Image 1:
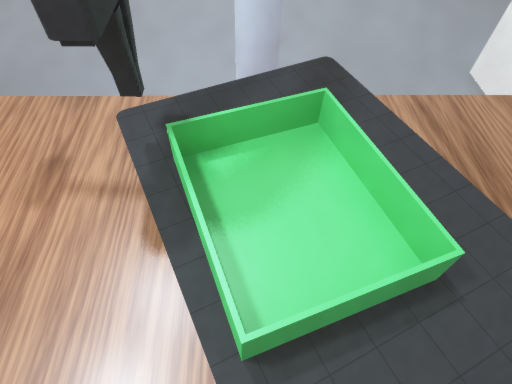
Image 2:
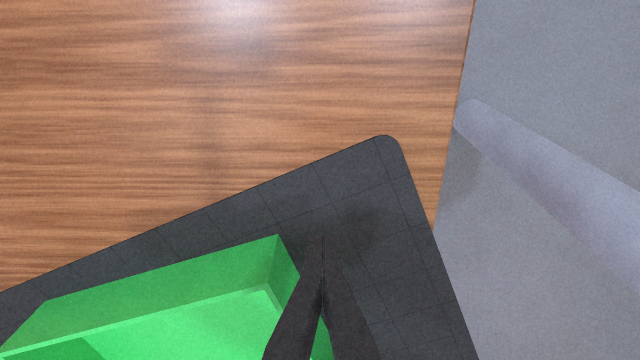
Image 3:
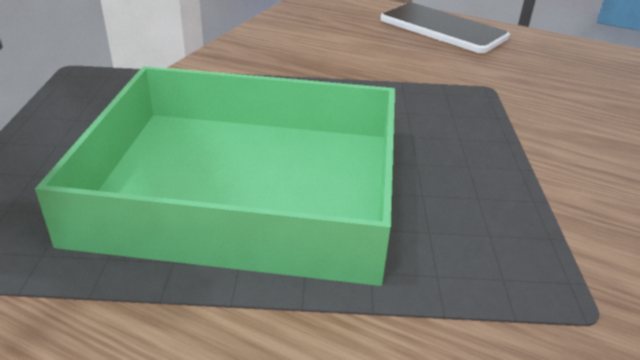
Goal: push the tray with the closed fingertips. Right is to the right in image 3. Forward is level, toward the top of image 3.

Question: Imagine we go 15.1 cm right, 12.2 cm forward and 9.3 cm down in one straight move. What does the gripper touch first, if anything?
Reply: The tray
